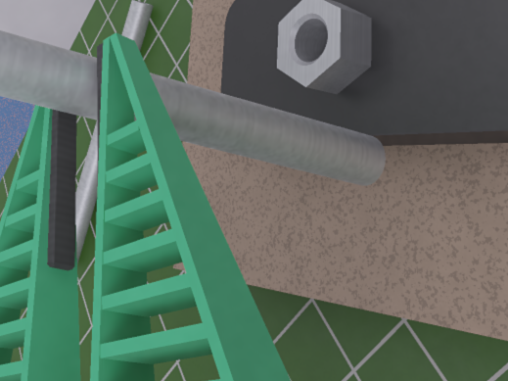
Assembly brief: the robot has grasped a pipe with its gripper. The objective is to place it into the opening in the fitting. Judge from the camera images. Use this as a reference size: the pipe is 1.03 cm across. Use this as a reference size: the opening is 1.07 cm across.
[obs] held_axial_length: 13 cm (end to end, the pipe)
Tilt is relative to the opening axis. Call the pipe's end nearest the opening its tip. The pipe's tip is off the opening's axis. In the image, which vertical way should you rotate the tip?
Up
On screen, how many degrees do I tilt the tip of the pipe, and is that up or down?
3°, up
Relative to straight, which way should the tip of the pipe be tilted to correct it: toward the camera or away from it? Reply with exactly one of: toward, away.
away
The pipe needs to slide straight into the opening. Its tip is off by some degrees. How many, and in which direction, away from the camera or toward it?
4 degrees, toward the camera.
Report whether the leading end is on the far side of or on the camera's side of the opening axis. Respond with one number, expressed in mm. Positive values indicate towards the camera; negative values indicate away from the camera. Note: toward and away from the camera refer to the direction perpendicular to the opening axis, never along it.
25
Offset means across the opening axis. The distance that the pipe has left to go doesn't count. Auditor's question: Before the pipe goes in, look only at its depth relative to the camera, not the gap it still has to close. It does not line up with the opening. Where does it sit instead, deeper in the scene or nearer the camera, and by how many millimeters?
Nearer the camera, 25 mm
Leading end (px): (365, 160)
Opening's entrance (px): (307, 39)
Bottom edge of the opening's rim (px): (302, 61)
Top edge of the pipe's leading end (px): (371, 136)
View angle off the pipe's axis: 45°
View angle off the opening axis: 47°
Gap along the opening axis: 2 mm
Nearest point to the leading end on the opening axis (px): (302, 38)
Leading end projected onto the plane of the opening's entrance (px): (370, 161)
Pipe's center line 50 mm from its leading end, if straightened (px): (164, 124)
